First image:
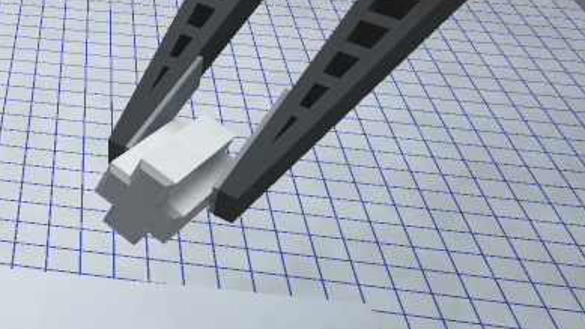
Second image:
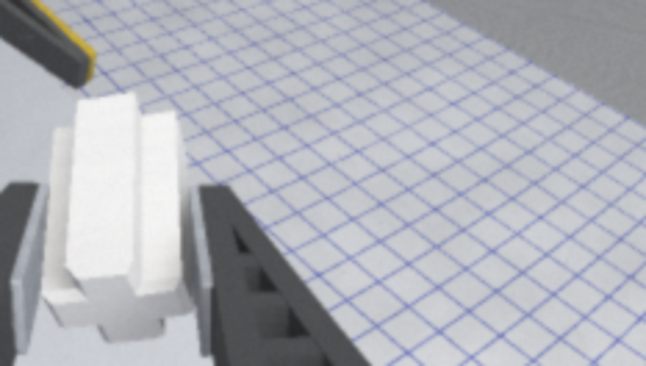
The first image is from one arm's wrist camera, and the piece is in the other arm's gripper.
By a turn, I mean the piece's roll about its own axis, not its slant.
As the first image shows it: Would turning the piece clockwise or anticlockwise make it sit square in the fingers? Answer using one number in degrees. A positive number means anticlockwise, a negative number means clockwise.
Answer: 13

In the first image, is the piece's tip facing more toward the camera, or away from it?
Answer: toward
